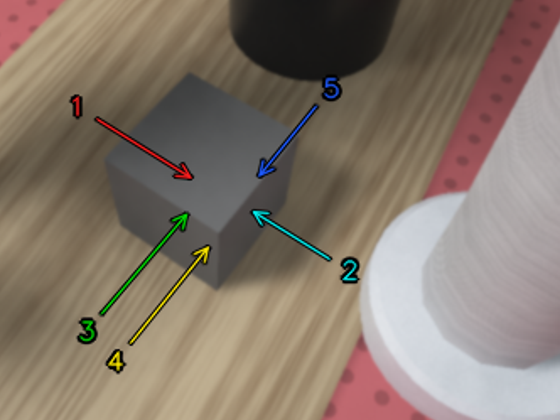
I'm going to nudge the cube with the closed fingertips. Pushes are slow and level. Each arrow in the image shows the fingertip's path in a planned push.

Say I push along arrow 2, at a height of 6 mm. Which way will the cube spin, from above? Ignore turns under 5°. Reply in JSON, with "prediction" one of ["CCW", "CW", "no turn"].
{"prediction": "CCW"}
